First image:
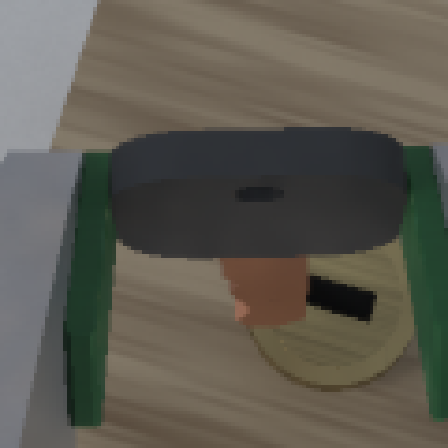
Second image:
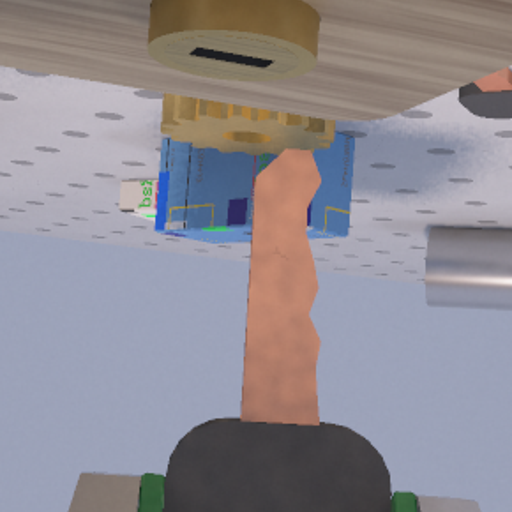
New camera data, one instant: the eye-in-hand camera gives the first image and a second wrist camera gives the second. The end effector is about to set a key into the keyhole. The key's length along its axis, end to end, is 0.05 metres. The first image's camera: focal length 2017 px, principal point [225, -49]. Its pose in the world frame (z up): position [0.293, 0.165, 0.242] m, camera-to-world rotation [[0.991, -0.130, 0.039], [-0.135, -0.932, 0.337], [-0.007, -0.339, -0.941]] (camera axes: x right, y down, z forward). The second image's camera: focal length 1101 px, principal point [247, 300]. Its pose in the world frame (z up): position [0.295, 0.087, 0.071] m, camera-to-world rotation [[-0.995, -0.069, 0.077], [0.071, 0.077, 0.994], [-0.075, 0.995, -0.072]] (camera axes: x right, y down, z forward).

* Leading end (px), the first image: [262, 313]
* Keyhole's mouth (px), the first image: [332, 296]
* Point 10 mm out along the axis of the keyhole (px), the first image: [337, 278]
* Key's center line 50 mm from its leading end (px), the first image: [256, 153]
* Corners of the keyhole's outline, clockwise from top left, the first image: [296, 269], [377, 293], [369, 323], [287, 299]
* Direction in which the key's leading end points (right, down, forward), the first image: [0.03, 0.40, 0.92]
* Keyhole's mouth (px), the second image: [231, 57]
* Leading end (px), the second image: [297, 151]
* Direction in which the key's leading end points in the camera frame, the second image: [0.06, -1.00, 0.00]
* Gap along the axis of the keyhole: 10.0 mm
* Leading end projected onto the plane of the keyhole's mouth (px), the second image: [304, 54]
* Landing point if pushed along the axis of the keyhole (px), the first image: [261, 330]

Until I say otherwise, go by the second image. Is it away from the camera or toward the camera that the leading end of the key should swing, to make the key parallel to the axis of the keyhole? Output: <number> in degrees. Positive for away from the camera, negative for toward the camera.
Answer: +4

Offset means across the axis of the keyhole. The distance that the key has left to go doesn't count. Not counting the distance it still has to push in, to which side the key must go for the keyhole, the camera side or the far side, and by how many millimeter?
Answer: To the far side, 2.9 mm.

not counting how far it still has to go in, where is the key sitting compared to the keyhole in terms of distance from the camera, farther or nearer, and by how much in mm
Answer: nearer, 2.9 mm

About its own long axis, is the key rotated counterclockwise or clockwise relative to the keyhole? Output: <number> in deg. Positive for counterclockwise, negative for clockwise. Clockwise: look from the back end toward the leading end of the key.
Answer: +17

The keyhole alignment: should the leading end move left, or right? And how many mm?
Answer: Left, 7.4 mm

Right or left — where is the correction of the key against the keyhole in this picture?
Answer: Left

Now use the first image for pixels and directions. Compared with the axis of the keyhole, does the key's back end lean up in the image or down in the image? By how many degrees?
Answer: Up, 4°

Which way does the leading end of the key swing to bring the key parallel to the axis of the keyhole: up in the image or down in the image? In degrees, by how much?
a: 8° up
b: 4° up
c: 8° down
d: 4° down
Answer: b
